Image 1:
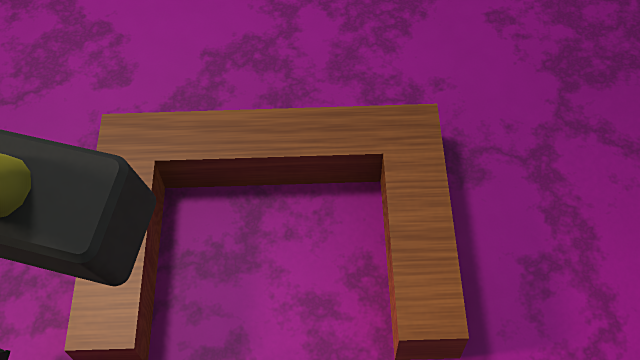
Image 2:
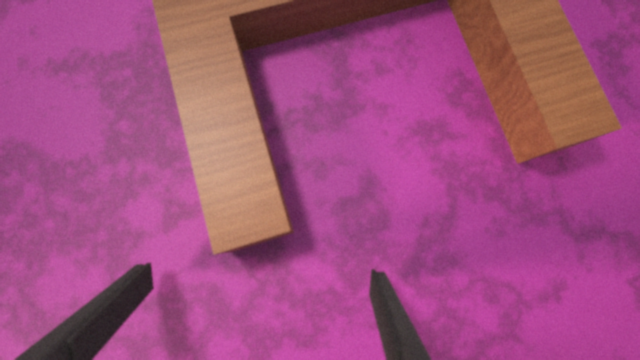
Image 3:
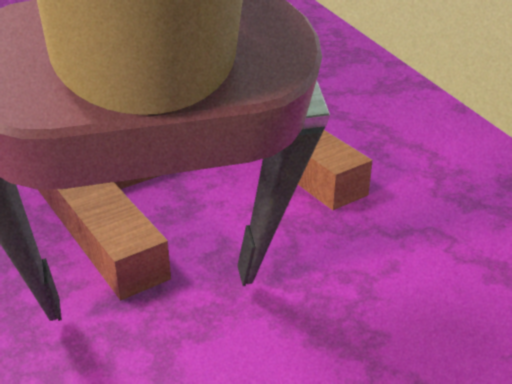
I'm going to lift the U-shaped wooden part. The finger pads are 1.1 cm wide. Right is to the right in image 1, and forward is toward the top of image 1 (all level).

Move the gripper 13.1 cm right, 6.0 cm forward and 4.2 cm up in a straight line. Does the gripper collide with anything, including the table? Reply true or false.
true
